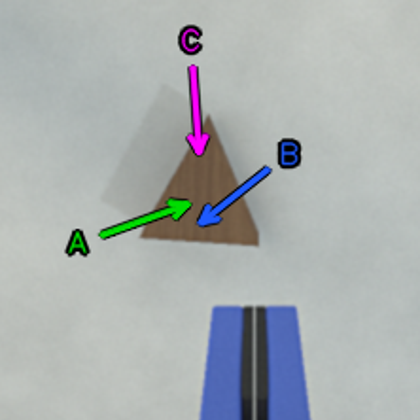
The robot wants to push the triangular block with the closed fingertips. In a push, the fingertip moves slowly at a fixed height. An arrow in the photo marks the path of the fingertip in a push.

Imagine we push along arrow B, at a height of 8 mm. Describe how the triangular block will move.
It slides, and turns clockwise by about 20° (seen from above).
